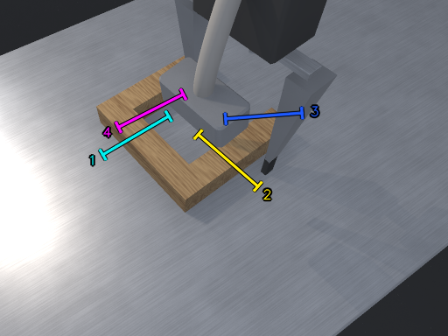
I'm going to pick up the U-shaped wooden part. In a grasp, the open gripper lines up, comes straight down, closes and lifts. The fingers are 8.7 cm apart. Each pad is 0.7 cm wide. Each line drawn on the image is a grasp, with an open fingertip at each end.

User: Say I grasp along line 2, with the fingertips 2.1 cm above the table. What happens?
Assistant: It's held firmly, and lifts cleanly.
